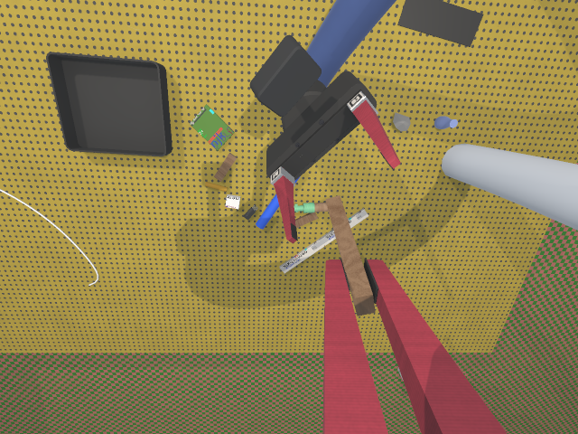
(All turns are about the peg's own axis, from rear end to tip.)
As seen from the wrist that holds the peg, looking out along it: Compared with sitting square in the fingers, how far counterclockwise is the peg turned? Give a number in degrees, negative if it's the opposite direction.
14.8
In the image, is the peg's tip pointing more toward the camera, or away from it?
Away
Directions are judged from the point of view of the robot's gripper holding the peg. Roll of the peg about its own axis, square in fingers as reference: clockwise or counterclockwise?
Counterclockwise
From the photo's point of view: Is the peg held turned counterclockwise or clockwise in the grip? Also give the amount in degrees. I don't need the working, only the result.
14.8° counterclockwise
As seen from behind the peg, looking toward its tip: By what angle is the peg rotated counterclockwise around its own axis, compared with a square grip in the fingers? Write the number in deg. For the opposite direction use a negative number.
14.8
